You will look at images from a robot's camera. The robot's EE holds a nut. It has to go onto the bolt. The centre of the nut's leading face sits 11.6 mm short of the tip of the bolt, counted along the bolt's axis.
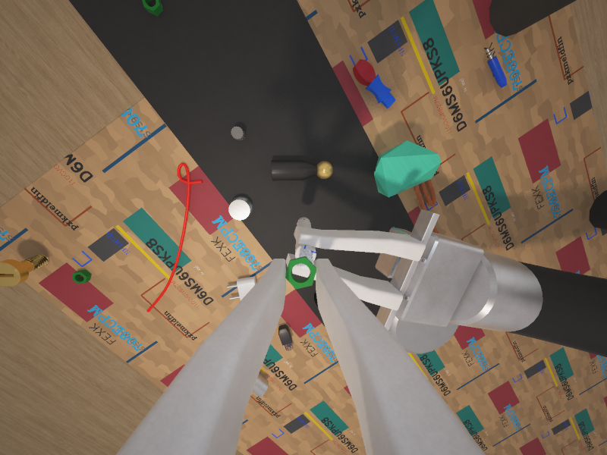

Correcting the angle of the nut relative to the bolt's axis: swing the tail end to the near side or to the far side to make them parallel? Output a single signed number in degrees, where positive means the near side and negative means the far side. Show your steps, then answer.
Leading end at (301, 270)
10 mm back along its center line: (300, 273)
If it were straight, that would be at (301, 278)
The difference has a component of 4.6 px to the near side
At about 1.68 px/mm, that's 4.6 / 1.68 = 2.7 mm
Its tail end leans asin(2.7 / 10) = 16° that way, so its leading end points to the far side
Answer: -16

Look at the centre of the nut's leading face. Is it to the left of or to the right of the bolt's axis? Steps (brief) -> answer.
Leading end at (301, 270), bolt at (306, 263)
Gap along the axis ≈ 11.6 mm
Pushed straight on, it lands at (301, 263)
Its miss has a component of 5.0 px left
Scale that way ≈ 1.55 px/mm
Offset = 5.0 / 1.55 = 3.2 mm
Answer: left

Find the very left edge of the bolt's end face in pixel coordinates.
(298, 263)

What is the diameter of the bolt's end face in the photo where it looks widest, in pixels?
15 px

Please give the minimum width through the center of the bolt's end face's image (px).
14 px

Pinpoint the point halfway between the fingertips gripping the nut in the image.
(300, 275)

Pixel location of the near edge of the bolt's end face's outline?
(305, 256)

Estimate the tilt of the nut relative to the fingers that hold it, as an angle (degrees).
16°

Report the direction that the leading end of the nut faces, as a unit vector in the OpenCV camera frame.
[0.02, 0.05, 1.00]

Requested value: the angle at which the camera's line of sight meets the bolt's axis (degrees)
23°

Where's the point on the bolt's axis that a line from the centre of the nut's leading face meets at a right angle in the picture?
(306, 271)
